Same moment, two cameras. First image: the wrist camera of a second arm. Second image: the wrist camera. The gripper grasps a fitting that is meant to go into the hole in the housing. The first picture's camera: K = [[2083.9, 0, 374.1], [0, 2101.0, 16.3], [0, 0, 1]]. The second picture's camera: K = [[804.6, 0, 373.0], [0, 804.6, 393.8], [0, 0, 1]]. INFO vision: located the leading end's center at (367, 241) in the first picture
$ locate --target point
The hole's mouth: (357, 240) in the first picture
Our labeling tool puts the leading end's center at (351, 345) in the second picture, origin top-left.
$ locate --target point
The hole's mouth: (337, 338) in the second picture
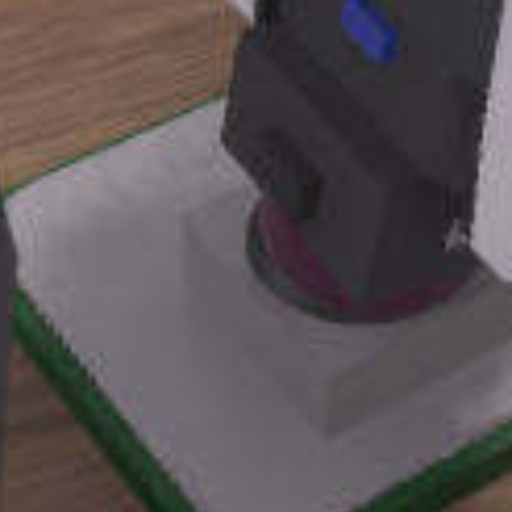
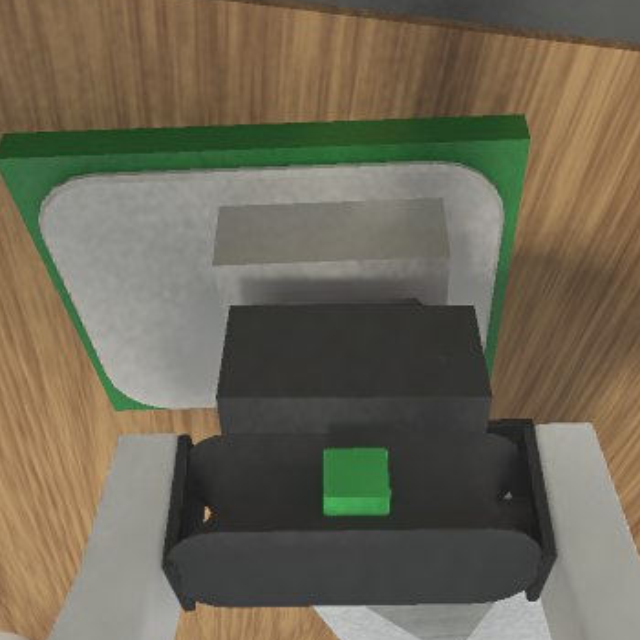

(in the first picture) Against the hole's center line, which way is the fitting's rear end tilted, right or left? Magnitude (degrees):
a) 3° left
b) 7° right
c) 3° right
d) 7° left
b

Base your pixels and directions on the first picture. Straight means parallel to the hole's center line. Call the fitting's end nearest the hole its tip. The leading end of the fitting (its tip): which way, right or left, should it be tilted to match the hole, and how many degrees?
Right, 7°

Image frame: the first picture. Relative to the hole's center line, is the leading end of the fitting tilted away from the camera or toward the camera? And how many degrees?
Toward, 6°

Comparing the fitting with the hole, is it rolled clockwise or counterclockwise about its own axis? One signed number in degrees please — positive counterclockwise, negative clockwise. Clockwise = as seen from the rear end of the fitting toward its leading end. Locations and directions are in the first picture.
-3

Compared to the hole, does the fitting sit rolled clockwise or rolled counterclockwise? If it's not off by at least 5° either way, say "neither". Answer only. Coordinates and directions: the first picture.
neither

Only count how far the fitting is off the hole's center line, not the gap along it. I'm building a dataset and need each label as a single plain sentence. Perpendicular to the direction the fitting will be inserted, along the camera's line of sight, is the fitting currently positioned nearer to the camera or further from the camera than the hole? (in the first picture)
It is positioned nearer to the camera.

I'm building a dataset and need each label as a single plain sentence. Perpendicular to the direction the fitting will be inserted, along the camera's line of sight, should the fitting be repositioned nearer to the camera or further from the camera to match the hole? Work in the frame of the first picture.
It should be repositioned further from the camera.
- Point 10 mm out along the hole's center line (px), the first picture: (360, 187)
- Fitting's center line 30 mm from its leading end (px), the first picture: (409, 63)
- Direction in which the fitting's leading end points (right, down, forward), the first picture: [-0.18, 0.81, 0.55]
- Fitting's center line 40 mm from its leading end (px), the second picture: (355, 552)
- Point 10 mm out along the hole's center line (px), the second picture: (338, 387)
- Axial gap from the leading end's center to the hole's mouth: 1.6 mm
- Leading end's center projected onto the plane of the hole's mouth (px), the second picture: (350, 337)
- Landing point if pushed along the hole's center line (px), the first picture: (366, 249)

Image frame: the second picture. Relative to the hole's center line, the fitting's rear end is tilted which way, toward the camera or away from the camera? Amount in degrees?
Toward, 10°

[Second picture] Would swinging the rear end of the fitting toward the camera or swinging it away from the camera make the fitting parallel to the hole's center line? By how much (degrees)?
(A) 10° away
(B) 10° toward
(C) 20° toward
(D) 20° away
A
